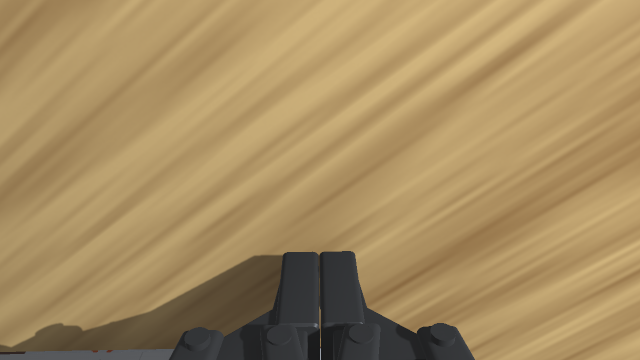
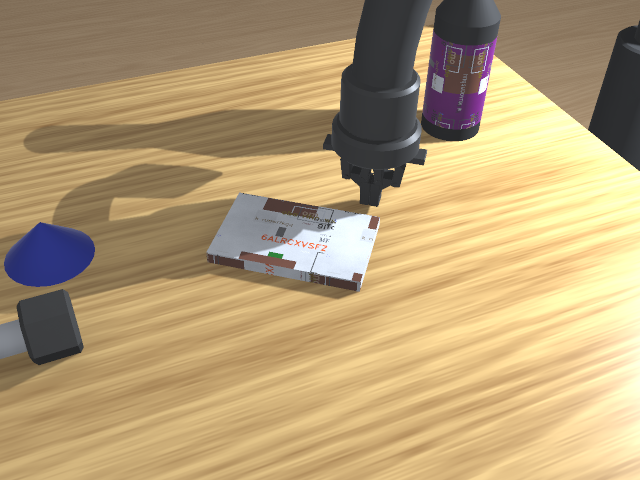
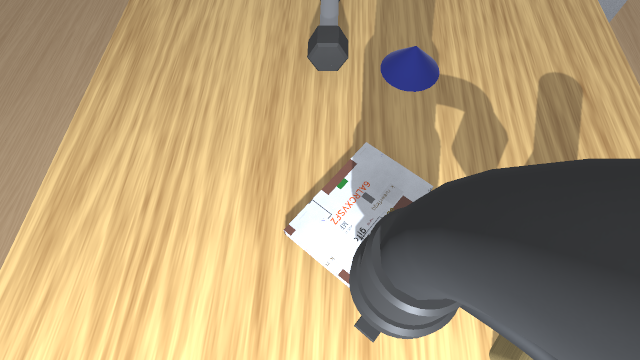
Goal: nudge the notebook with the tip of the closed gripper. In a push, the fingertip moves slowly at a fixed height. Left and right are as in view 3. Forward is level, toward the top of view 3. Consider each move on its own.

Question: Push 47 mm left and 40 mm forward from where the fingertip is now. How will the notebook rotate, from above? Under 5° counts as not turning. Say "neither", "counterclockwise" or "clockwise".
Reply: clockwise

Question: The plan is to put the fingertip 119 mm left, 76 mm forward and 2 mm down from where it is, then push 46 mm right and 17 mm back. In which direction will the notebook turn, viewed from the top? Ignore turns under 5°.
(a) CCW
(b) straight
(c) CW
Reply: a

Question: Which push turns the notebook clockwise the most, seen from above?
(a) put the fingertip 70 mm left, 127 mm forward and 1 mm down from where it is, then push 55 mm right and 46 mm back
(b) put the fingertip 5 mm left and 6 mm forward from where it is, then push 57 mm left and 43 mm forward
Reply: (b)

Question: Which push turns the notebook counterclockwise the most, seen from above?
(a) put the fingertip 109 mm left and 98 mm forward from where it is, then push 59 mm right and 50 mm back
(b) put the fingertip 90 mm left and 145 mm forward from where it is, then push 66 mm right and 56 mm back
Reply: (a)

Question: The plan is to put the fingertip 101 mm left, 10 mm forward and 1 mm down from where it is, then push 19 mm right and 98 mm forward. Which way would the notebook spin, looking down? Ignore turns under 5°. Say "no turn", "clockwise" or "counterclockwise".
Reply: clockwise

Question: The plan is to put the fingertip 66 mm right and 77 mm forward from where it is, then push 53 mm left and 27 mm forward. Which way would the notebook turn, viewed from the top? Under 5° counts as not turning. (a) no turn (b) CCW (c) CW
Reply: b

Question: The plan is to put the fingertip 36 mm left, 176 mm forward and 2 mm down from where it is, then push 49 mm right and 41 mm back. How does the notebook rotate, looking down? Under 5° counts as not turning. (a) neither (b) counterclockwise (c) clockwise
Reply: c

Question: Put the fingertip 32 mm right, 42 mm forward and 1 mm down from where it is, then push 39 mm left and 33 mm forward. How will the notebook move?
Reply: It slides along with almost no turn.

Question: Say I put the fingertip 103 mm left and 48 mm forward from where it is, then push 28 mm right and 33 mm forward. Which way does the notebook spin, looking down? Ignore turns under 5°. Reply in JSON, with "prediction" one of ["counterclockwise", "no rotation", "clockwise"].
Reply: {"prediction": "clockwise"}

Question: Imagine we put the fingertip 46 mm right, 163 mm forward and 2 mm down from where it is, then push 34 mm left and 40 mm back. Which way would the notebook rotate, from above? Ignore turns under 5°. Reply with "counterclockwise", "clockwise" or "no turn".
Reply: no turn

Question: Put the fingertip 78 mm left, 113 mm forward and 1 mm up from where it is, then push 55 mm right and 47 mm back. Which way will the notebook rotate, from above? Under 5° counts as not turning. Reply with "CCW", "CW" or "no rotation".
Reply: CCW

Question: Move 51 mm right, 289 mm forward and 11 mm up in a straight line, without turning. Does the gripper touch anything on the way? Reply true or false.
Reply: true

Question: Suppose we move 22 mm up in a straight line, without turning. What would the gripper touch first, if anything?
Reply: Nothing

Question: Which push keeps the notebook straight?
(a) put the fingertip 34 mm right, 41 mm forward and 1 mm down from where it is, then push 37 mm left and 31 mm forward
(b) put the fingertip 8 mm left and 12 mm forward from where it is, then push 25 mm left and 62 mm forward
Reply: (a)
